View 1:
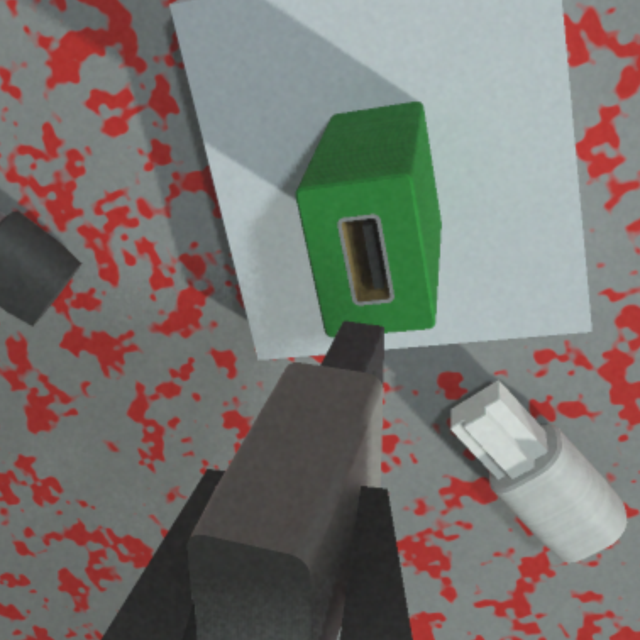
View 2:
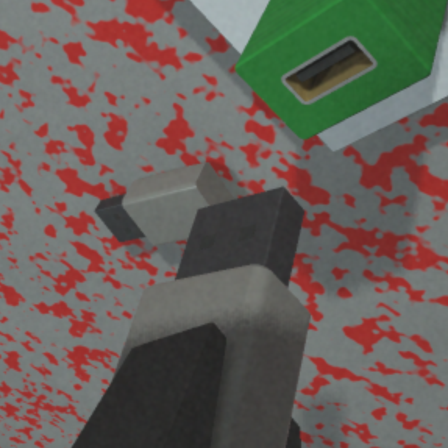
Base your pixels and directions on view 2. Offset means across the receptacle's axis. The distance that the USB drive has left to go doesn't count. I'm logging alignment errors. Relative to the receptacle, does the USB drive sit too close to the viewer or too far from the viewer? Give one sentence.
It sits too close to the viewer.

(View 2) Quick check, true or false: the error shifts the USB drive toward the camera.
True

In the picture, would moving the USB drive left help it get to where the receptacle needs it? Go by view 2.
No

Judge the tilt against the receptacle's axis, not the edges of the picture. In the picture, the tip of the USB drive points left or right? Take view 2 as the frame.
left

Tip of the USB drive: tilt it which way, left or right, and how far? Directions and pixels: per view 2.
5.6° to the right

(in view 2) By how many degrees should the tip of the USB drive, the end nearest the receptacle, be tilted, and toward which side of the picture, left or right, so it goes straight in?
5.6° to the right

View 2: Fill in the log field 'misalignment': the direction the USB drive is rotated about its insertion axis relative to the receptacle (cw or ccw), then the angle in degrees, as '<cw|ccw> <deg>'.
cw 10.8

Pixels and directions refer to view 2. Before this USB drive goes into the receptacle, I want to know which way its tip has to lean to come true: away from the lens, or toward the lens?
Away from the lens

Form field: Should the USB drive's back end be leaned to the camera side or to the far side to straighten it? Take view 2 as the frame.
The back end should be leaned 4.8° to the camera side.
